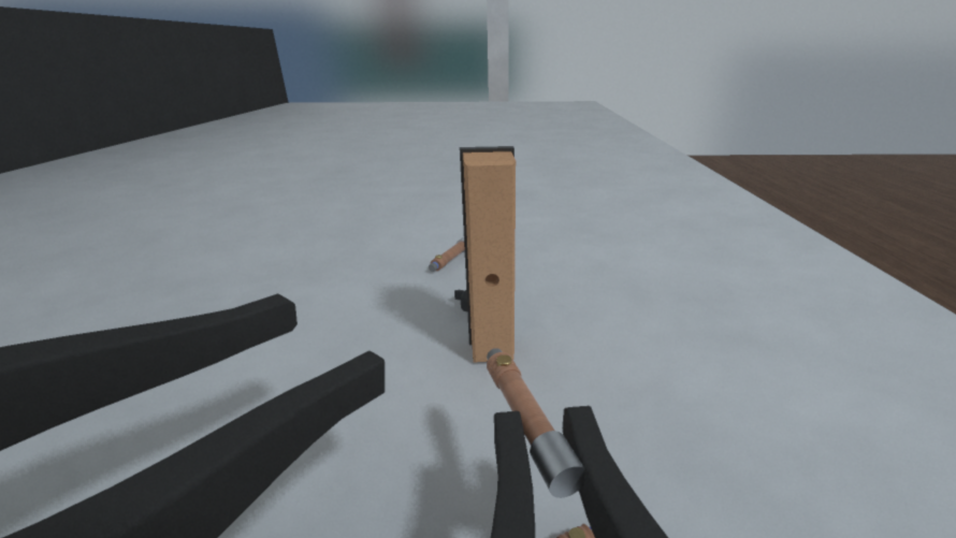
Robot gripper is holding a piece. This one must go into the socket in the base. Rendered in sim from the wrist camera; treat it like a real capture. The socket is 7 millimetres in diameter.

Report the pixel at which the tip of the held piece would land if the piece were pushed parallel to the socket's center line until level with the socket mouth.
[484, 281]
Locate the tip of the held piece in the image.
[494, 355]
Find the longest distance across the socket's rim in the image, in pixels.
15 px
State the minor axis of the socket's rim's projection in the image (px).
13 px
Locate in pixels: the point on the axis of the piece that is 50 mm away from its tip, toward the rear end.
[552, 454]
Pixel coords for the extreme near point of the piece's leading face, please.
[493, 348]
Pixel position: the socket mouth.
[492, 280]
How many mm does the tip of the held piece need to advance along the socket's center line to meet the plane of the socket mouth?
60 mm
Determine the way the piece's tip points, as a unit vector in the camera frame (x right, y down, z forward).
[-0.33, -0.43, 0.84]
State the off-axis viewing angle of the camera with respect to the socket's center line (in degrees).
27.0 degrees
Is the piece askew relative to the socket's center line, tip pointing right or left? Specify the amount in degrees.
Left, 14.1 degrees
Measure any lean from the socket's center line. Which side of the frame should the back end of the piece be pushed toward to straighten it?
Left
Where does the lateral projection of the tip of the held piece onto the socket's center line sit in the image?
[504, 353]
